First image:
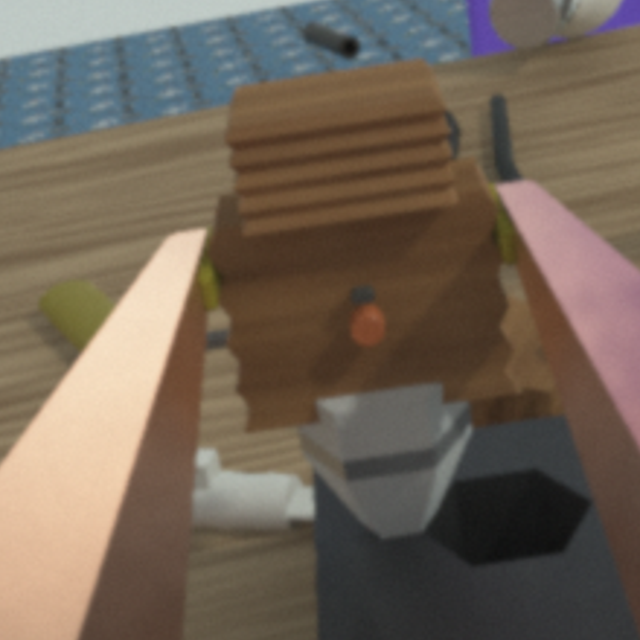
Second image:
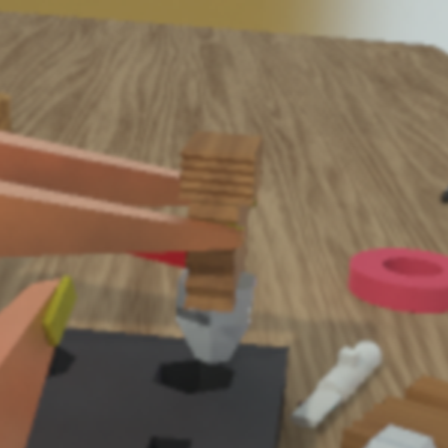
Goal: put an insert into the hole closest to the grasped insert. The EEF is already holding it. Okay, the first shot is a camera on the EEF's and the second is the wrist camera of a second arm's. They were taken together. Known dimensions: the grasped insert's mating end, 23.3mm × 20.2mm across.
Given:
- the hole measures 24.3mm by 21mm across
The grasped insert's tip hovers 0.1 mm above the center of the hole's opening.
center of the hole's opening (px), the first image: [505, 515]
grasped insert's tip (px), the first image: [399, 516]
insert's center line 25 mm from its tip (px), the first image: [374, 359]
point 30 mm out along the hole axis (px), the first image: [482, 320]
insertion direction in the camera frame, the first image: [0.14, 0.90, 0.42]
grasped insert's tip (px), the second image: [213, 355]
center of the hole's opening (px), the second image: [194, 375]
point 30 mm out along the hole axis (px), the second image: [199, 271]
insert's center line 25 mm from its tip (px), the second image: [217, 272]
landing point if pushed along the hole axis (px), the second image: [213, 356]
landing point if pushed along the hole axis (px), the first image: [399, 517]

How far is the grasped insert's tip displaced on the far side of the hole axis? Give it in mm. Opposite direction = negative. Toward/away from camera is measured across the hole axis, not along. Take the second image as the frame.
14

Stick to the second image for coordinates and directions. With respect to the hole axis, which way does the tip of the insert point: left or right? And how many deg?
0°

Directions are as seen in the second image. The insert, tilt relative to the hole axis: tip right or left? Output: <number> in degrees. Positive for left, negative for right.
0

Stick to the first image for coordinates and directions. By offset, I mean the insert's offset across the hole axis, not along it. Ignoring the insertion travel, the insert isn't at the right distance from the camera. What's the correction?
Bring it closer to the camera.

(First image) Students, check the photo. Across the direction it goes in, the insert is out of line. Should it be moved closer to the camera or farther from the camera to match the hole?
Closer
